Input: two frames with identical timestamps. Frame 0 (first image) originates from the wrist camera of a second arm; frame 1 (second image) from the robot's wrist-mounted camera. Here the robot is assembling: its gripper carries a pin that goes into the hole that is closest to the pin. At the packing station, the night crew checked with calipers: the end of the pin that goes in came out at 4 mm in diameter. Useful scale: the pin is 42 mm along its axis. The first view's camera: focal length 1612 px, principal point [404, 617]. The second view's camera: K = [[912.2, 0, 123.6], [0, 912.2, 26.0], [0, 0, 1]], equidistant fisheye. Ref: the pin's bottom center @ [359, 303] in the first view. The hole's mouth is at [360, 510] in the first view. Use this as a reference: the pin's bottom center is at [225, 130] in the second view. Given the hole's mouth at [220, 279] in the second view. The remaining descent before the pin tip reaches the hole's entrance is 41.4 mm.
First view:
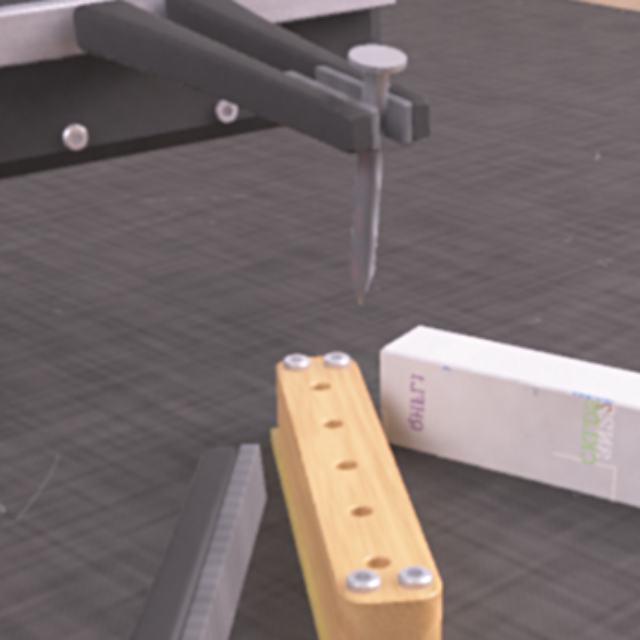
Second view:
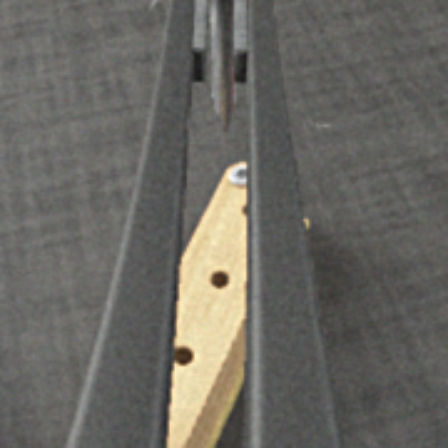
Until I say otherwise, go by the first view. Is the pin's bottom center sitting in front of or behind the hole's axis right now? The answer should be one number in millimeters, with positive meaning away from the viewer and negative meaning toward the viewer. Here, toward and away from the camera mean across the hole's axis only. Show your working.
The first view: bottom at [359, 303], hole at [360, 510]
The second view: bottom at [225, 130], hole at [220, 279]
Let g be the gap along the axis, d the offset away from the first view's camera, and s the offset to the right in the first view
s ≈ -0.1 mm
In the first view it looks 35.0 mm out along the axis: 0.89 g + 0.45 d = 35.0
In the second view it looks 26.6 mm out along the axis: 0.57 g - 0.7 d + 0.43 s = 26.6
Solving: g = 41.5 mm, d = -4.3 mm
Answer: -4.3

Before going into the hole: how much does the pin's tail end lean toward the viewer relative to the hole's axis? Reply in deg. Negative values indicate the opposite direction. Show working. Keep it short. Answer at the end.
If it were straight, the pin would be seen about 70° from end-on
It's seen about 61° from end-on
Its tail end leans 70 - 61 = 9° toward the viewer, so its bottom points away from the viewer
Answer: +9
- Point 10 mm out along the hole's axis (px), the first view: [360, 461]
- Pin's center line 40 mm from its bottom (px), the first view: [376, 71]
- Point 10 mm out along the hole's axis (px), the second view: [218, 251]
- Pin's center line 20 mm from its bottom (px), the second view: [223, 34]
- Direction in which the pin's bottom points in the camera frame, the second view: [0.08, 0.87, 0.49]
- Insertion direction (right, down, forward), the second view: [0.11, 0.77, 0.63]
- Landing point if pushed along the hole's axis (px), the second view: [230, 264]
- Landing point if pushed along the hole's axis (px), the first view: [360, 521]

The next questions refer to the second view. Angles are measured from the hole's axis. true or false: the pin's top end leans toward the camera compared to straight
false
